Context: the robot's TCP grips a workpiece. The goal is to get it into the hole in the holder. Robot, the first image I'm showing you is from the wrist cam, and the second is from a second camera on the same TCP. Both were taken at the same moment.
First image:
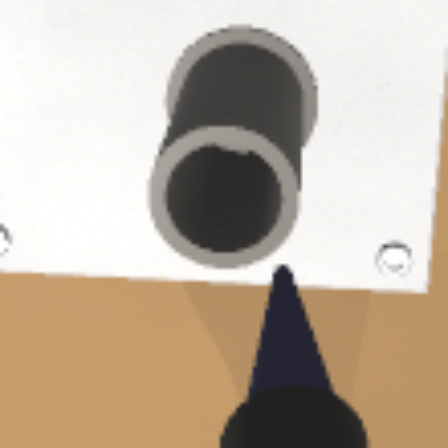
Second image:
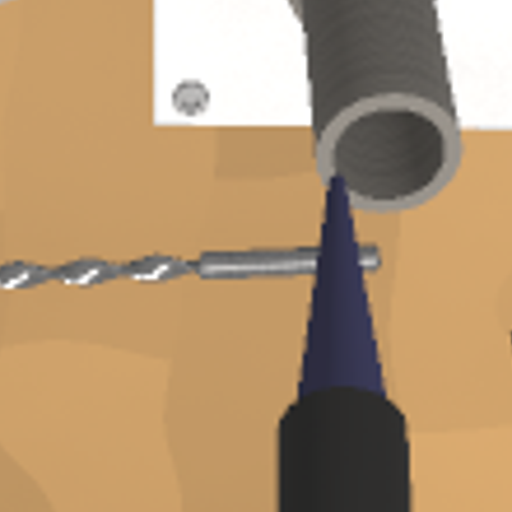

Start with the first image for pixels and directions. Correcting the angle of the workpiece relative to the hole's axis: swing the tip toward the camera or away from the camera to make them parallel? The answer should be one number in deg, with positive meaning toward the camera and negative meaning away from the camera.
+1

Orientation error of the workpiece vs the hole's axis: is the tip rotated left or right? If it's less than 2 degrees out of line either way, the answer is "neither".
Left

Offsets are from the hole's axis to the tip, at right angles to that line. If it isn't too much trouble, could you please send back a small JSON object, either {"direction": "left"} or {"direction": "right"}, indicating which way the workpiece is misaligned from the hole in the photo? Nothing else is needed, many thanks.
{"direction": "right"}

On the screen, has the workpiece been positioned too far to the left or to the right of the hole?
It has been positioned too far to the right.

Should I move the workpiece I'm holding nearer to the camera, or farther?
I should move it nearer.

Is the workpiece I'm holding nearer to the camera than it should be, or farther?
It's farther than it should be.
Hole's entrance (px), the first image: (223, 198)
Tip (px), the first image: (282, 272)
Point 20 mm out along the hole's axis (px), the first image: (211, 264)
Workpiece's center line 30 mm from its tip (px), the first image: (290, 398)
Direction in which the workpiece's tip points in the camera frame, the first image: [-0.05, -0.37, 0.93]
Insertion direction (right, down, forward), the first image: [0.00, -0.37, 0.93]
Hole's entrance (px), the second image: (388, 155)
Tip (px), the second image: (337, 180)
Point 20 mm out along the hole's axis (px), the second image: (404, 264)
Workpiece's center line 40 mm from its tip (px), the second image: (342, 436)
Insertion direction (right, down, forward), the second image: [-0.02, -0.74, 0.67]
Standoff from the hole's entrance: 11 mm
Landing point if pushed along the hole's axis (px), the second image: (331, 124)
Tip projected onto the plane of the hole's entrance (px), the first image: (285, 237)

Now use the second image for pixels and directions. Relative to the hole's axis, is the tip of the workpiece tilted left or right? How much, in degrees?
Right, 3 degrees

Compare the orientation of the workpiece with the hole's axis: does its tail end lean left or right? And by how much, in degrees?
Left, 3 degrees
